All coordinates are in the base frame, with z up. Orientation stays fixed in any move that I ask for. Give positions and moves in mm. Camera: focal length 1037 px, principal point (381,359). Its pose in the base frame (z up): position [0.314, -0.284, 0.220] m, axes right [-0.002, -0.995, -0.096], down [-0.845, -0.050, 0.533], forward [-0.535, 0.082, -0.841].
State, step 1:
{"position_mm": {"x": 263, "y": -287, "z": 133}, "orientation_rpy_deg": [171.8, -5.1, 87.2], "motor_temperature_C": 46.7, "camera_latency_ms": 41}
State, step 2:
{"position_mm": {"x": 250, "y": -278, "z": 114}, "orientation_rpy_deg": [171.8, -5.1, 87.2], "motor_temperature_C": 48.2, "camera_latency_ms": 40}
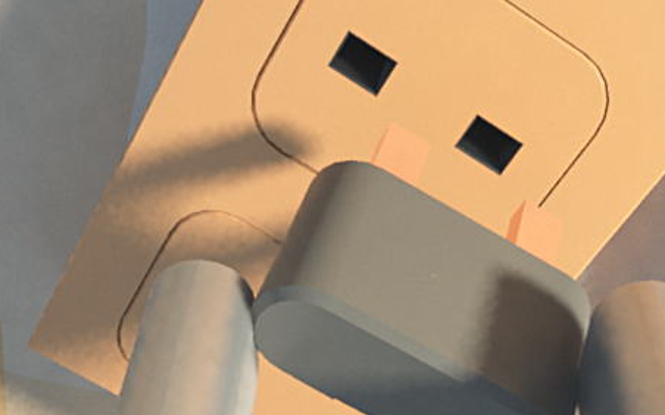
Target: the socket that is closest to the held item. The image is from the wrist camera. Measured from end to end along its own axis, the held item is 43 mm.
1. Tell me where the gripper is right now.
{"x": 250, "y": -278, "z": 114}
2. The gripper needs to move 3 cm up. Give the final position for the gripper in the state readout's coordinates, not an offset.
{"x": 250, "y": -278, "z": 144}
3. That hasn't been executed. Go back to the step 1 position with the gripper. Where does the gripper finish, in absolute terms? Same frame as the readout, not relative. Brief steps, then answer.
Now at {"x": 250, "y": -278, "z": 114}
Move by {"x": 13, "y": -9, "z": 19}
x: 250 + 13 = 263
y: -278 - 9 = -287
z: 114 + 19 = 133
=> {"x": 263, "y": -287, "z": 133}
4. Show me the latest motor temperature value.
48.2 C
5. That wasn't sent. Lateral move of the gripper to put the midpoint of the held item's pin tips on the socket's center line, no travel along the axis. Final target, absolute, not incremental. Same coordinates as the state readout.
{"x": 258, "y": -271, "z": 114}
